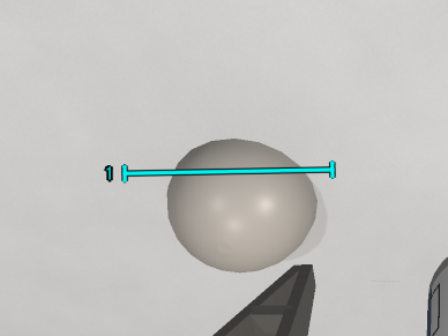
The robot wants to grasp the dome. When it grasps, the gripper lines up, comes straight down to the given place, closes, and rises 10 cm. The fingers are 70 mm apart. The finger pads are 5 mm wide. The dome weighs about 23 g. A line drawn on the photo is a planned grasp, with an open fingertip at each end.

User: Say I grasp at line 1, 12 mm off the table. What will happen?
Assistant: It slips out as the fingers close.
